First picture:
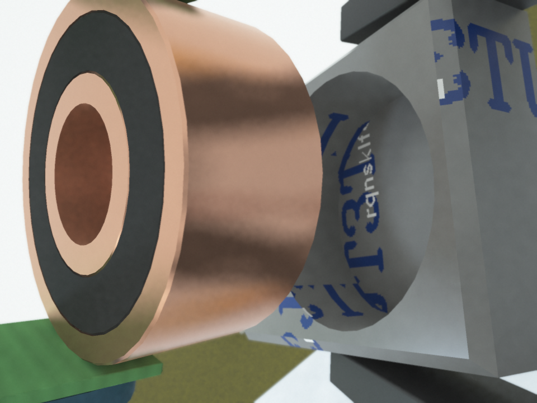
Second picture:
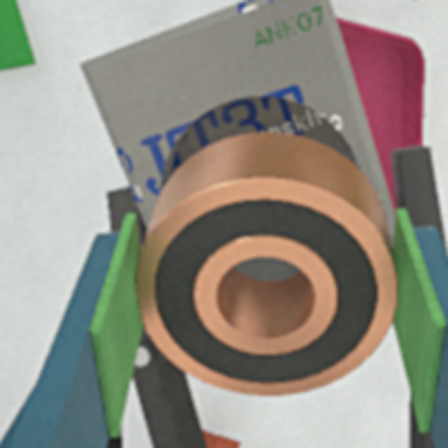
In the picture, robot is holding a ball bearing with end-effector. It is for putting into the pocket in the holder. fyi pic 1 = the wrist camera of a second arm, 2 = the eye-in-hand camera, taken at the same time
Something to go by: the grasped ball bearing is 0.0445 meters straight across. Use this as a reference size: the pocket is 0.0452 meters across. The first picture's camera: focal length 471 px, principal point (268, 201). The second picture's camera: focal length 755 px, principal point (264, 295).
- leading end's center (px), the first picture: (204, 179)
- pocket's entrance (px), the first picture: (334, 200)
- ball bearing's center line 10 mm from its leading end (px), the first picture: (142, 176)
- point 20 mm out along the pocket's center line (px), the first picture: (231, 193)
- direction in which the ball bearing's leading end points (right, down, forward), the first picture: [0.72, 0.00, 0.69]
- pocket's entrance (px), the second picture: (261, 201)
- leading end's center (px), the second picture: (269, 243)
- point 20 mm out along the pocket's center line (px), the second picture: (258, 223)
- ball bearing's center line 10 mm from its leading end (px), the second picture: (267, 272)
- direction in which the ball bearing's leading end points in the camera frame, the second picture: [0.04, -0.57, 0.82]
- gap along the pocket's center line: 26 mm
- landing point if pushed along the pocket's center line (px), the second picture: (271, 213)
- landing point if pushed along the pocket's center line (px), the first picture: (344, 190)

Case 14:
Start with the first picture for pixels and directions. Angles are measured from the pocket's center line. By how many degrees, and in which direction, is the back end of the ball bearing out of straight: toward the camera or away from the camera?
15°, toward the camera

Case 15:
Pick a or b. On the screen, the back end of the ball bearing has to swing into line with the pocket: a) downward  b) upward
b

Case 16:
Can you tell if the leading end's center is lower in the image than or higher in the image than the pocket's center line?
higher

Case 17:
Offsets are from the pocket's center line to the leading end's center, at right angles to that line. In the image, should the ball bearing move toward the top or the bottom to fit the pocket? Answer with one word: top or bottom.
bottom

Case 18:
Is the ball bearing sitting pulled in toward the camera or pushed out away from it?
Pulled in toward the camera, 3 mm.

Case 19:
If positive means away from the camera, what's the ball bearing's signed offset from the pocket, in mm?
-3 mm
